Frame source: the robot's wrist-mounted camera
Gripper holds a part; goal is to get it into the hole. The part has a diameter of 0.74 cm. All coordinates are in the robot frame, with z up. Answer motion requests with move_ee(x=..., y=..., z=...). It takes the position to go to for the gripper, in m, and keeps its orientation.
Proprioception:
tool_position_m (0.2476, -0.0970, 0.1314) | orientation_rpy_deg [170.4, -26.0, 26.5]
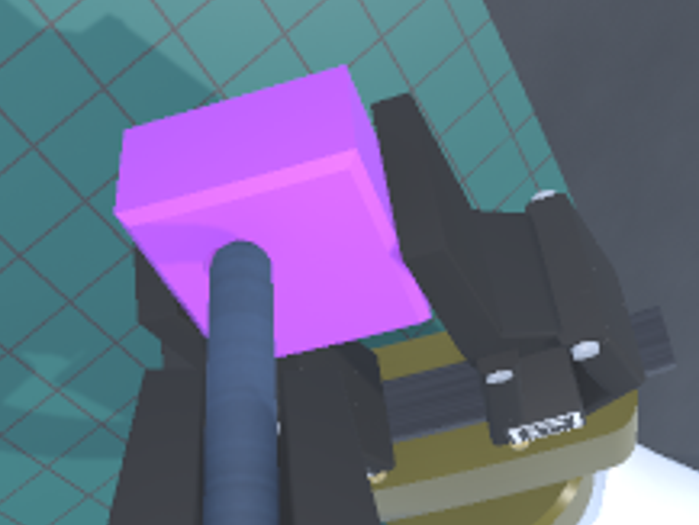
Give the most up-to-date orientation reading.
[170.4, -26.0, 26.5]
